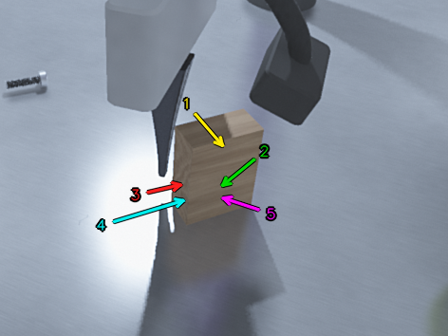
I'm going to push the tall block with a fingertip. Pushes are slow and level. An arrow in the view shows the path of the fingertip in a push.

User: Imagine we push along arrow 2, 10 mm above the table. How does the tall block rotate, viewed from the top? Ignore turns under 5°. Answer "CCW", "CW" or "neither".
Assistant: neither
